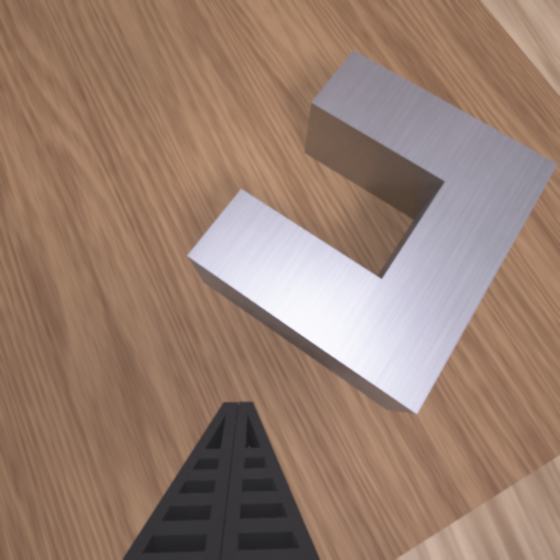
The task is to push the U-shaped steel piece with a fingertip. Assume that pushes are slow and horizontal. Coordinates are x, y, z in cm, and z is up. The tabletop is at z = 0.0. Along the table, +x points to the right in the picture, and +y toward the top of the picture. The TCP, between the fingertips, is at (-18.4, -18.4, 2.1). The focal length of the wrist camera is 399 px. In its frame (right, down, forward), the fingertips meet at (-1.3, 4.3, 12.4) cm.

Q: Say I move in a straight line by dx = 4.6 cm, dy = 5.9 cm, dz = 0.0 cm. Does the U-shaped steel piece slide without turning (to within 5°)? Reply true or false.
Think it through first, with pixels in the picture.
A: The push goes from (239, 416) to (374, 241).
In the picture, it goes mostly up.
The center of mass is at (382, 234). Projected to the push's height, it's at (386, 228).
The push's line passes through the center of mass.
Pushing up, through the center of mass, slides it with almost no turn.
Answer: true
